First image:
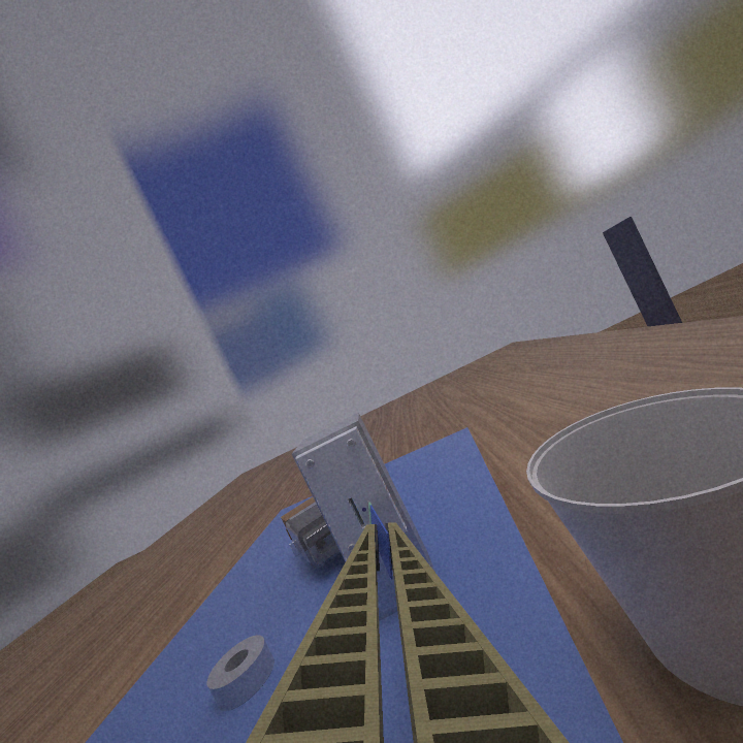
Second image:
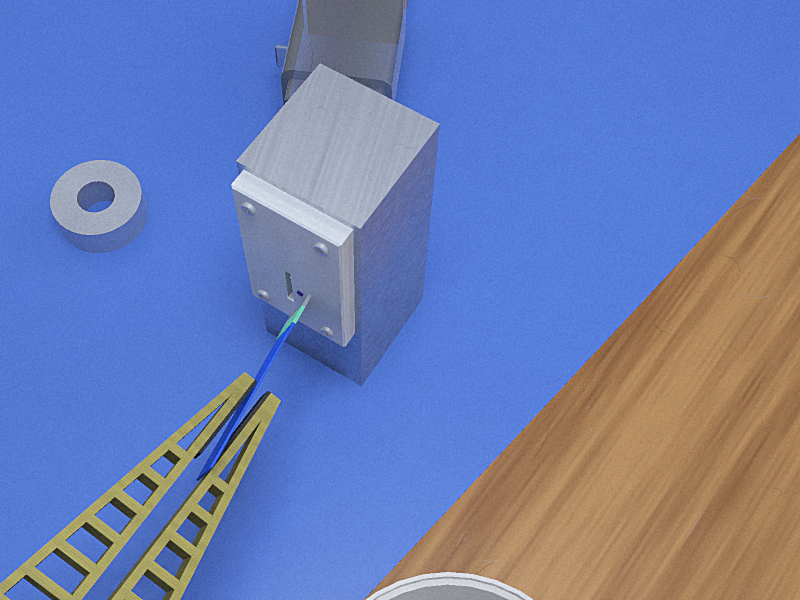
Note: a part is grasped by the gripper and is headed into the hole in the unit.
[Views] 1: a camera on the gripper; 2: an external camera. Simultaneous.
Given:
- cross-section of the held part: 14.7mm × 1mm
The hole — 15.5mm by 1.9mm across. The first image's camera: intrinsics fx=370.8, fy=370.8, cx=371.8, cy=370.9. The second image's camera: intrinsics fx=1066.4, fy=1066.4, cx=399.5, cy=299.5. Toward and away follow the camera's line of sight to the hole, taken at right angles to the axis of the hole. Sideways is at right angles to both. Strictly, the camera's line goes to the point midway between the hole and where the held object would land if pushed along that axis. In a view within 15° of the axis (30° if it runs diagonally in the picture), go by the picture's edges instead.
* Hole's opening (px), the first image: (356, 513)
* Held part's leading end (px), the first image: (369, 516)
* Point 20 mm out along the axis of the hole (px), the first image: (356, 530)
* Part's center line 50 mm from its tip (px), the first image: (386, 549)
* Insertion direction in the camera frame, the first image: [-0.03, 0.00, 1.00]
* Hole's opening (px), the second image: (288, 286)
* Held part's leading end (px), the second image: (301, 304)
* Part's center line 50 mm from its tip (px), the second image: (216, 452)
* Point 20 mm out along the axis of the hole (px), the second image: (246, 340)
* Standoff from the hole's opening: 0.0014 m
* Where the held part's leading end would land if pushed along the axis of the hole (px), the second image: (304, 300)
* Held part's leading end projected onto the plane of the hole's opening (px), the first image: (369, 515)
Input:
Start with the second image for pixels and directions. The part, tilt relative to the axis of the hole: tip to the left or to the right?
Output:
Left
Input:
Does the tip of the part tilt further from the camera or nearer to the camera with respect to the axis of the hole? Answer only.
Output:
Further
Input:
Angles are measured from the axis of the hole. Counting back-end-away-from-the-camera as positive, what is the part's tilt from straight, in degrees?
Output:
-8 degrees
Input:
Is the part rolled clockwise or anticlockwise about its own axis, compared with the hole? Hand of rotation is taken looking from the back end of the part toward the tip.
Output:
Clockwise
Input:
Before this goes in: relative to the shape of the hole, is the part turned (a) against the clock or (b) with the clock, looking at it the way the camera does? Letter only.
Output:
b
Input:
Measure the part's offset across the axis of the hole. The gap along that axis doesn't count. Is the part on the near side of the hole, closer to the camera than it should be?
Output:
No
